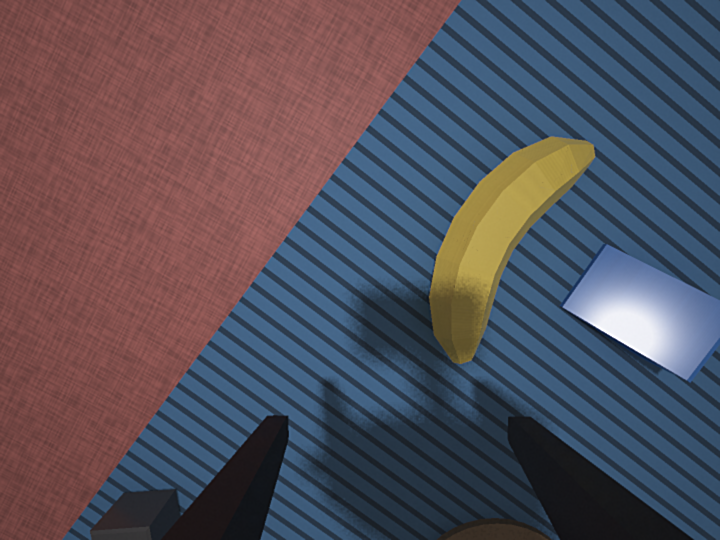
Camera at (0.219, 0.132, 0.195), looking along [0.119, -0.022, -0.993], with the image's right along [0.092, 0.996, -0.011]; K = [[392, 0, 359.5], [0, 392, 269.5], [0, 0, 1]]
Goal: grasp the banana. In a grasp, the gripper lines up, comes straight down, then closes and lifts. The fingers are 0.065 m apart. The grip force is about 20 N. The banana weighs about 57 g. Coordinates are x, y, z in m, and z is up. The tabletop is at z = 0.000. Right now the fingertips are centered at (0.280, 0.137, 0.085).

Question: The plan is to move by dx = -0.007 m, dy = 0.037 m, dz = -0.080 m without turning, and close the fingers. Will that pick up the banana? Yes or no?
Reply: Yes

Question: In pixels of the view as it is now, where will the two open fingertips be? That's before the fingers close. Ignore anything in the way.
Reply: (392, 322) and (524, 323)
